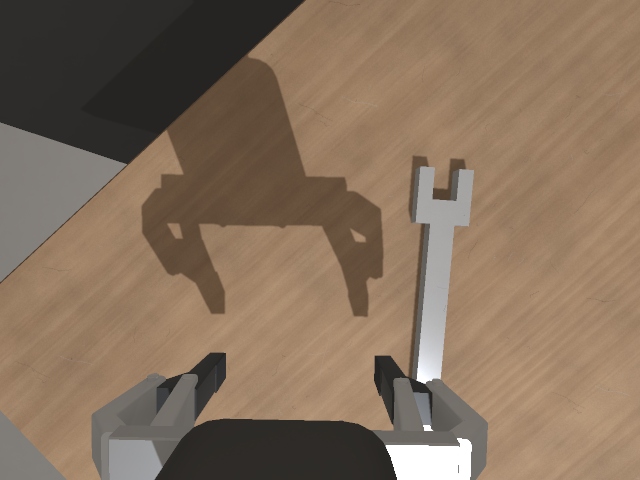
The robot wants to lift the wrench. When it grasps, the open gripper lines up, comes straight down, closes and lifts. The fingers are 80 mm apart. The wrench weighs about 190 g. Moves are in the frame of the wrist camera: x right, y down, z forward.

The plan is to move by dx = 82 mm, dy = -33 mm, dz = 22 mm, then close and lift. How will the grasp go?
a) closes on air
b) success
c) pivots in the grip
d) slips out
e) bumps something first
b

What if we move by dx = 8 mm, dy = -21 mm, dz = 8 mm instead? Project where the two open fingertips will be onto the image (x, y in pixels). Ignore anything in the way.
(244, 322) and (385, 325)

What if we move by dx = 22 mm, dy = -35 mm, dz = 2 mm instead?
(266, 300) and (412, 303)

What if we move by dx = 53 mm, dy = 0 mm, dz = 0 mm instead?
(324, 365) and (473, 368)

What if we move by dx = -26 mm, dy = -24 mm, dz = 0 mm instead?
(178, 321) and (326, 324)

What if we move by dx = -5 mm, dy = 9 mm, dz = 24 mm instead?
(231, 362) and (359, 364)
